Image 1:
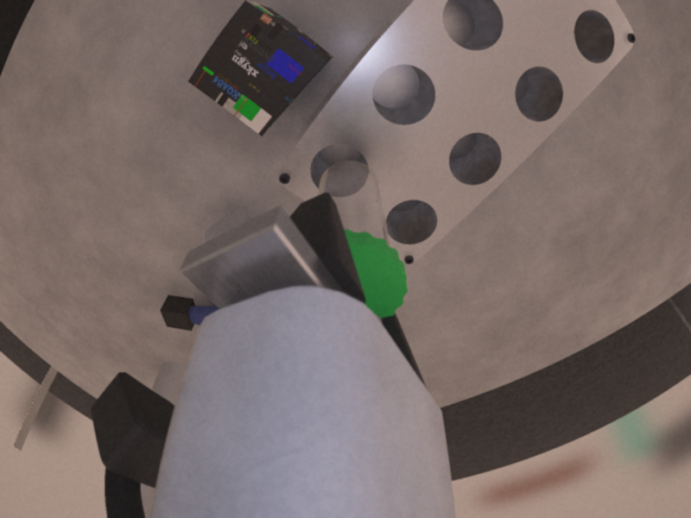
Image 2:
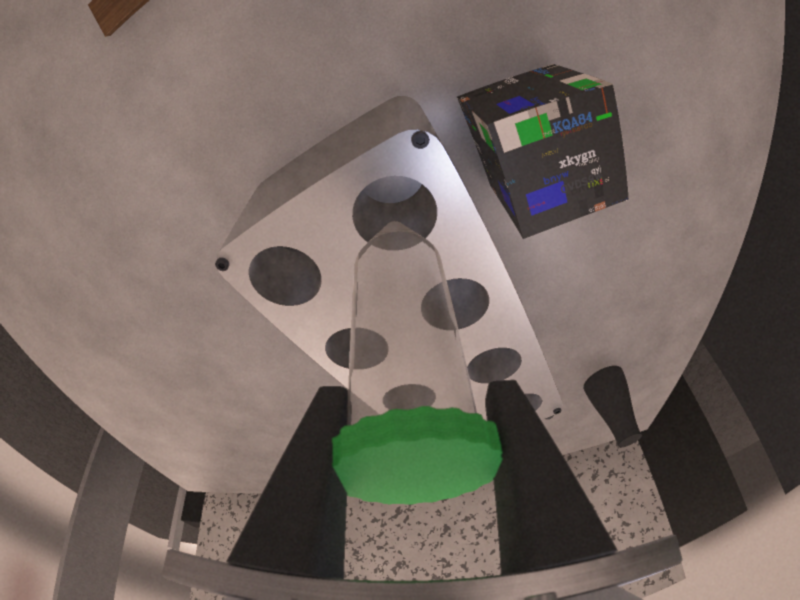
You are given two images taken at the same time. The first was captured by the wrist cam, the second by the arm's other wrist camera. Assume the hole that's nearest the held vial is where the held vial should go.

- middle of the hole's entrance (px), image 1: (339, 171)
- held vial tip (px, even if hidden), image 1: (349, 168)
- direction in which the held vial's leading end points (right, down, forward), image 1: [0.02, -0.62, 0.78]
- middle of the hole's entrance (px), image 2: (395, 215)
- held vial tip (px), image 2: (394, 229)
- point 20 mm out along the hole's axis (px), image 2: (397, 243)
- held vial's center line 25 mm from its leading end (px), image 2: (398, 267)
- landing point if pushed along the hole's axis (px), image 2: (394, 229)
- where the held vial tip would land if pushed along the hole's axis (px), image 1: (349, 167)
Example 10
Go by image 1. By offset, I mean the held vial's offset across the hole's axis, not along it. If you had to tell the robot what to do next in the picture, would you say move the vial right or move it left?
I'd say move it left.
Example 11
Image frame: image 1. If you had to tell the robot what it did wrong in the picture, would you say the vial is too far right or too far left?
I'd say it's too far right.
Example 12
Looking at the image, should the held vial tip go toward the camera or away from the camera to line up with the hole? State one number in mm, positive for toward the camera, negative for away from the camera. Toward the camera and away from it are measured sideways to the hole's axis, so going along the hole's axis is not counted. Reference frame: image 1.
-2.5
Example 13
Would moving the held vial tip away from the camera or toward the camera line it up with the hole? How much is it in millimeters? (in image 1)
2.5 mm away
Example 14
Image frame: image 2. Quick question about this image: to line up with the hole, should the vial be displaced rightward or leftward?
It should be displaced rightward.
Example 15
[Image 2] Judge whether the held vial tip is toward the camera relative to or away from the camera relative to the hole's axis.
away
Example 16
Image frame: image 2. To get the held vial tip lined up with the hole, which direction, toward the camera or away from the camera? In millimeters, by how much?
6.1 mm toward
